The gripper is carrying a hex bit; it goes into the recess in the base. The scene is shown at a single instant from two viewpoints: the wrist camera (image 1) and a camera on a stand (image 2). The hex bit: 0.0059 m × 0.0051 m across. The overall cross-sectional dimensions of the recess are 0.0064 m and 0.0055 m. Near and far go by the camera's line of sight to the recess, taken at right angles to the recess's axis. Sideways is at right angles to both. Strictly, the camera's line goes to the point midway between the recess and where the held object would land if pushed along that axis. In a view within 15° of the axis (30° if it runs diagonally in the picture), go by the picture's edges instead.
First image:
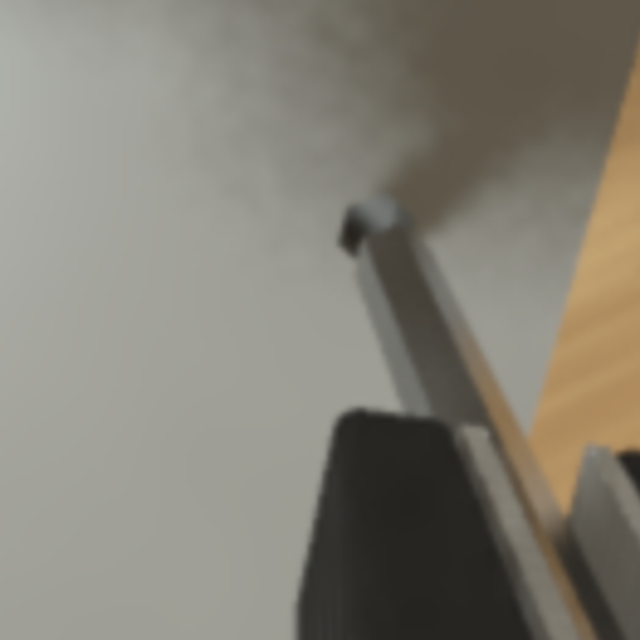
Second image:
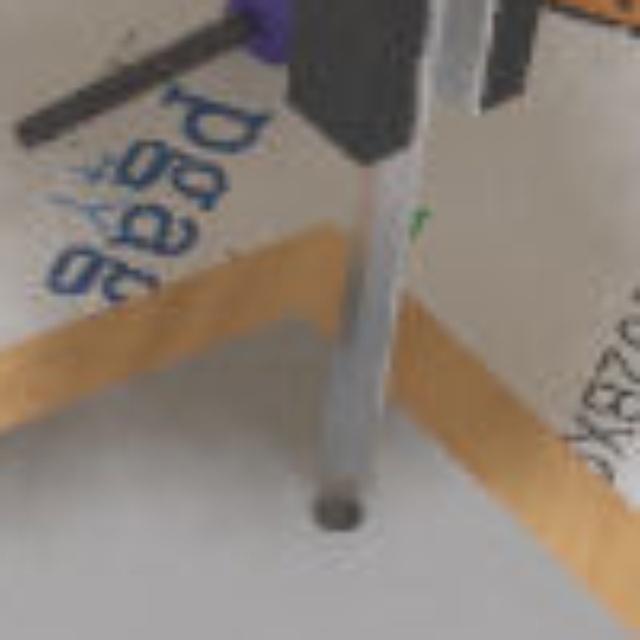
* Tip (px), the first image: (391, 260)
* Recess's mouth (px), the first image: (376, 231)
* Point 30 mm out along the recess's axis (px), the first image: (454, 368)
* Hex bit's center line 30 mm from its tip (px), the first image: (451, 400)
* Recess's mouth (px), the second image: (337, 512)
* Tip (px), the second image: (346, 462)
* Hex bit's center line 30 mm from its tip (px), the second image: (377, 249)
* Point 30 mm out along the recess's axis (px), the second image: (383, 301)
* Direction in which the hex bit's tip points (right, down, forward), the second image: [0.07, 0.63, 0.77]
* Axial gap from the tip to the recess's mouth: 7.4 mm
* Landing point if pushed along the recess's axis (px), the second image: (336, 513)
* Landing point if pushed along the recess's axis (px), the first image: (374, 231)
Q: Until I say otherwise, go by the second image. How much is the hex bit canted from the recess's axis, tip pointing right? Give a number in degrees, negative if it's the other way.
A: 2.8
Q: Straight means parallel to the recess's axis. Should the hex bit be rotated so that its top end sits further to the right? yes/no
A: yes
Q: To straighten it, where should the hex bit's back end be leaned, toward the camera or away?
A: It should be leaned away from the camera.
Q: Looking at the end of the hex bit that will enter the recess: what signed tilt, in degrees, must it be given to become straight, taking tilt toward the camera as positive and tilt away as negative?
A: 1.7°
